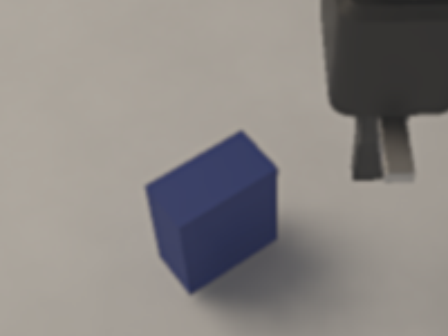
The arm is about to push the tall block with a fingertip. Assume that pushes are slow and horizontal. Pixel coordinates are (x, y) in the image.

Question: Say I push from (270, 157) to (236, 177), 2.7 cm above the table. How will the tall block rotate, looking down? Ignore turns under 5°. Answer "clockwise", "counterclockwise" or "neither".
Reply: counterclockwise

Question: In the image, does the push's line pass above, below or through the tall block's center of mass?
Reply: Above it

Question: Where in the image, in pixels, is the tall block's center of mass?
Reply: (215, 214)

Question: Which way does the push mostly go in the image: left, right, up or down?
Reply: left
